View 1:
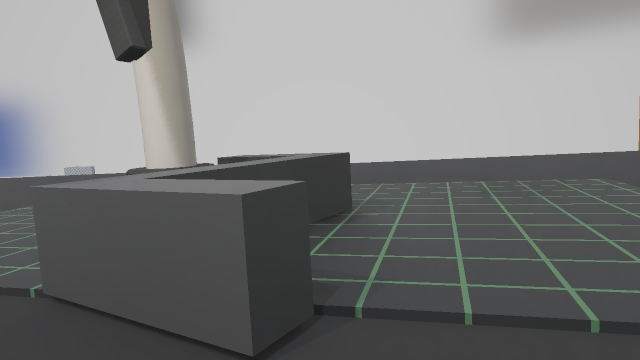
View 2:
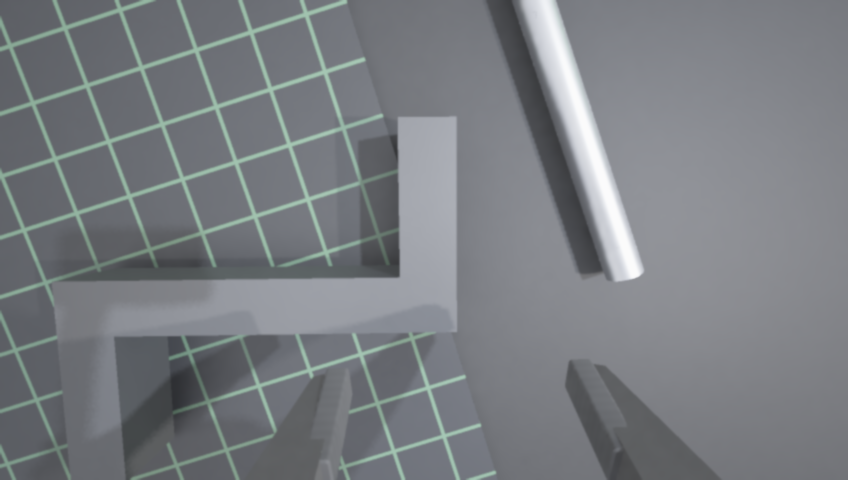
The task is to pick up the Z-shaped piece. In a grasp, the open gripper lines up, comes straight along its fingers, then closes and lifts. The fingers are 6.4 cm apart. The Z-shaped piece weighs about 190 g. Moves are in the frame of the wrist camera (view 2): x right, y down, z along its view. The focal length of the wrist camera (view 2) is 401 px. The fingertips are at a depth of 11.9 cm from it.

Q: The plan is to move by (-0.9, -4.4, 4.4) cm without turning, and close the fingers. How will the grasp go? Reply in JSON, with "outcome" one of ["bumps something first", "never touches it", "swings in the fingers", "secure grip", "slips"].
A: {"outcome": "secure grip"}
